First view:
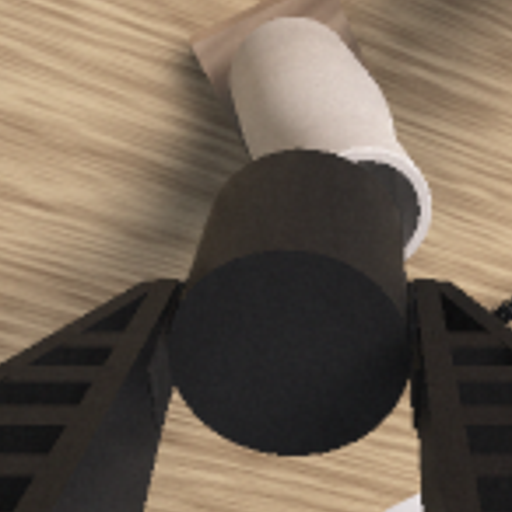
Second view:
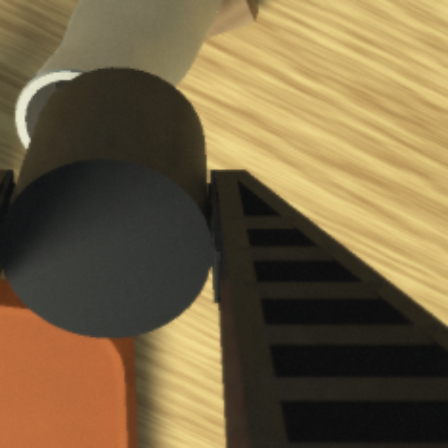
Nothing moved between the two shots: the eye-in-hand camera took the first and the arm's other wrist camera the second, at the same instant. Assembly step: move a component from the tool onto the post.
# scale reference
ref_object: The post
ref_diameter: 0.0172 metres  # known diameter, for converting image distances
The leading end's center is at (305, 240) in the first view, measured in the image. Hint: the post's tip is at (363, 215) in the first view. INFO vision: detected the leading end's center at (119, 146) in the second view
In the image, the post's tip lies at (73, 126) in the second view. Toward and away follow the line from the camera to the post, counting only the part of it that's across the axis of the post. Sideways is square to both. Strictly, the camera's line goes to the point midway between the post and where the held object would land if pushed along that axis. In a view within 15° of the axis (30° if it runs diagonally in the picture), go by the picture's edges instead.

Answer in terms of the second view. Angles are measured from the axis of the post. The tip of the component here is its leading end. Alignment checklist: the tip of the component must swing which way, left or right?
right

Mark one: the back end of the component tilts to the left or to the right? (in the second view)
right

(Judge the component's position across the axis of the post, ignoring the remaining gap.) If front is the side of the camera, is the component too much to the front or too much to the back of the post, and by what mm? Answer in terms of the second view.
Too much to the front, 4.2 mm.

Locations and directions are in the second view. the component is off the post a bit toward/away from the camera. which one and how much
toward, 4.2 mm

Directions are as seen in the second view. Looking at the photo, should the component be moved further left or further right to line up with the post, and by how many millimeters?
Further left, 6.6 mm

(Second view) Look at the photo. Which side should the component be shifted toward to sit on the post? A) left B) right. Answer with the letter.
A

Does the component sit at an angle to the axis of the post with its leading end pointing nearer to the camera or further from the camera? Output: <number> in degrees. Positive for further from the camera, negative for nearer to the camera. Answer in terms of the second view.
7

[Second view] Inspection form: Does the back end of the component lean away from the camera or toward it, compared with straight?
The back end leans 7° toward the camera.
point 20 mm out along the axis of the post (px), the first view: (400, 286)
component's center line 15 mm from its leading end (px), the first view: (297, 301)
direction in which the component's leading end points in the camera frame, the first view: [0.00, -0.47, 0.88]
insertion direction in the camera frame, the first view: [-0.20, -0.43, 0.88]
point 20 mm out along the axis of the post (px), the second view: (24, 199)
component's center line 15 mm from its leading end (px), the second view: (112, 202)
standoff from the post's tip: 0.0052 m
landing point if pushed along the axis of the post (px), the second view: (129, 129)
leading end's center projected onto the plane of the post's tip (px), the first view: (299, 223)
